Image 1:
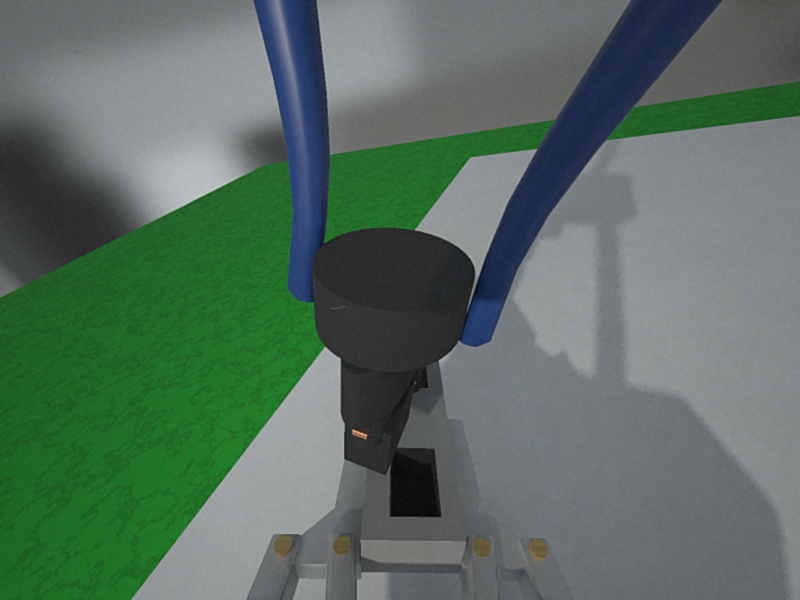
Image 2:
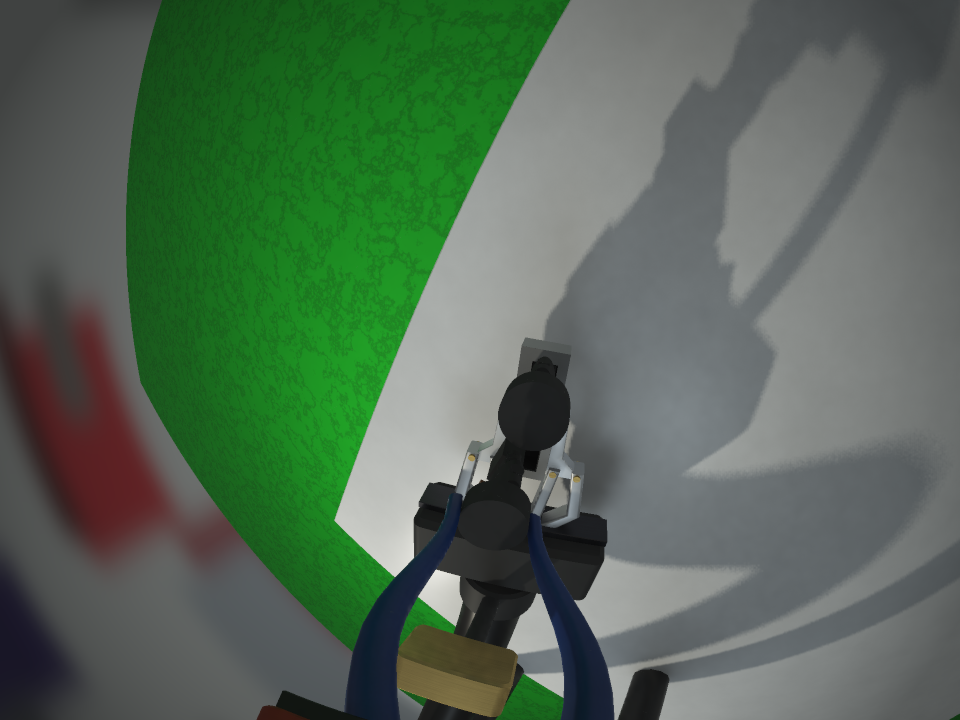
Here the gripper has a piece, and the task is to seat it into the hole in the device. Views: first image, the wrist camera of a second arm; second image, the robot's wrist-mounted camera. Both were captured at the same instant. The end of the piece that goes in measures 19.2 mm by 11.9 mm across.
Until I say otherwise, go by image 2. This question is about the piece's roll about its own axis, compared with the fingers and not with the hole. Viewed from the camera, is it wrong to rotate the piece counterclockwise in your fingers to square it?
No

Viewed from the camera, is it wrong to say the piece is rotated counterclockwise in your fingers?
Yes

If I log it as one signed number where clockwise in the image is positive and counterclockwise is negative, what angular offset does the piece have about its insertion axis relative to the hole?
19.1°

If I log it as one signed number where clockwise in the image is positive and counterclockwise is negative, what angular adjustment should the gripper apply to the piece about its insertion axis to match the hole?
-19.1°

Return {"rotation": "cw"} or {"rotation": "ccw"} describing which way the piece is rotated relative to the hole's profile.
{"rotation": "cw"}

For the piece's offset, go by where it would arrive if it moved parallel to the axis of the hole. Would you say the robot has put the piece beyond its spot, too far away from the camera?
No

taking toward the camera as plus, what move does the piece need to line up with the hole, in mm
-5.0 mm

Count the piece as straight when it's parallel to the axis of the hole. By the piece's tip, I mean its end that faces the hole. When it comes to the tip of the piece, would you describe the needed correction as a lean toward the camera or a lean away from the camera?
Away

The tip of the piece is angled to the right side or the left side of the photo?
It is angled to the left side.

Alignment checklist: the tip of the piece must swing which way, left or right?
right

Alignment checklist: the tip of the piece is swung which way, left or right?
left

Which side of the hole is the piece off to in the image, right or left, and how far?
Left, 10.9 mm
